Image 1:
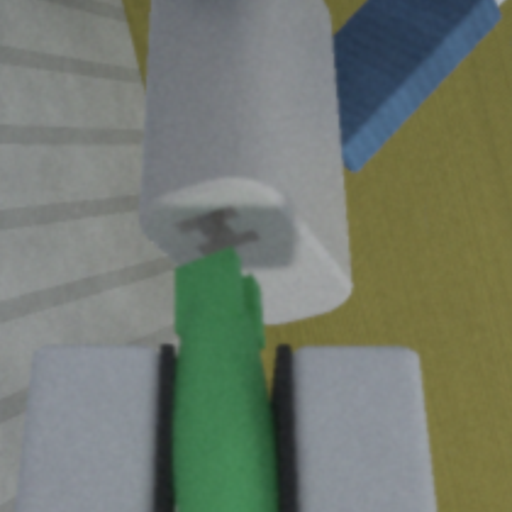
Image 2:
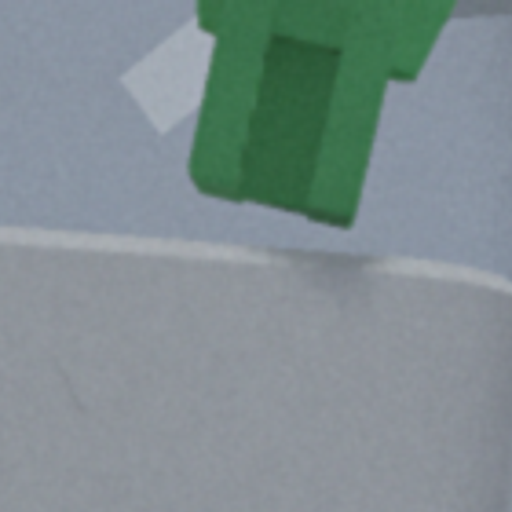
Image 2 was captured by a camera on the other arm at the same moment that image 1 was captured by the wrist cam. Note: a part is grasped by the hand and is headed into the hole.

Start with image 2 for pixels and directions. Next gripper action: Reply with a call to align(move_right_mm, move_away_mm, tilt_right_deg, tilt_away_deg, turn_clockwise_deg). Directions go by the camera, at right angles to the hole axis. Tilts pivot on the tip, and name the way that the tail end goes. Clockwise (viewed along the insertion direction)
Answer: align(3.1, -1.5, -9, 7, -1)
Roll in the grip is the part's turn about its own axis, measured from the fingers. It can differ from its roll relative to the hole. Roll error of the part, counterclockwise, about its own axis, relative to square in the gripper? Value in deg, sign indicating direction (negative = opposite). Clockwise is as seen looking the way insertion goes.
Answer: 27
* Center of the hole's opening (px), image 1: (217, 231)
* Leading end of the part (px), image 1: (218, 275)
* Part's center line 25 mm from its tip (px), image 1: (226, 476)
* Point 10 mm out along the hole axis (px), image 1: (216, 312)
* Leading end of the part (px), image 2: (272, 205)
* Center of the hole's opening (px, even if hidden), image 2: (341, 289)
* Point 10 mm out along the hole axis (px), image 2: (360, 36)
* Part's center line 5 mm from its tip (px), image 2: (300, 80)
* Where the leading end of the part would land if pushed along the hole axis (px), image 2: (266, 289)
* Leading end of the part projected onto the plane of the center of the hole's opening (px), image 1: (218, 248)
